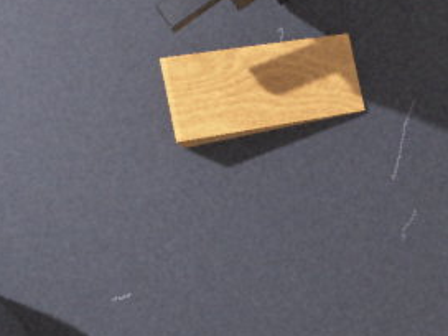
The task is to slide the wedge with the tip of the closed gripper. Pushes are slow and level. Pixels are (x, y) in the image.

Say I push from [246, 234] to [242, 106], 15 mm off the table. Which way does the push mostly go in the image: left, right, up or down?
up

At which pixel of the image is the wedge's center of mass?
[241, 92]

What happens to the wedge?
It slides along with almost no turn.
